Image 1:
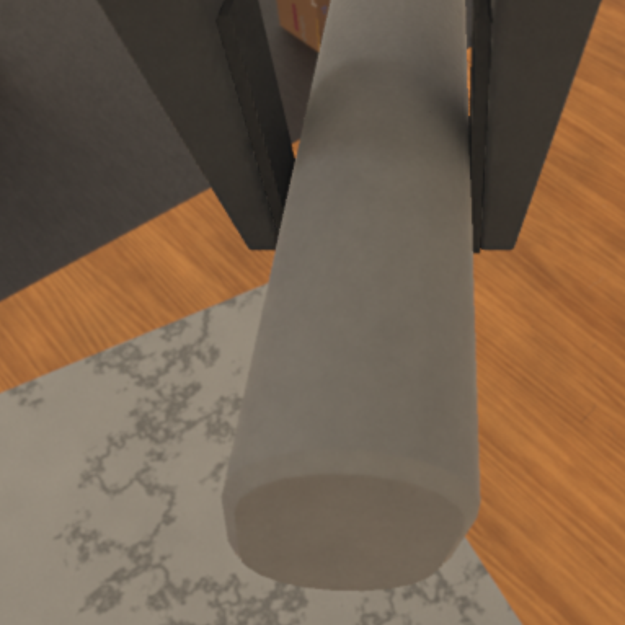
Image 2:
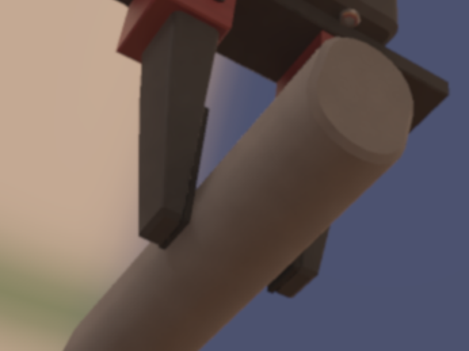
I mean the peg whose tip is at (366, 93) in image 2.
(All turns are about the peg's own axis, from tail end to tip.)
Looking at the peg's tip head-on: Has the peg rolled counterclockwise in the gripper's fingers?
no
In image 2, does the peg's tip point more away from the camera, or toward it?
toward
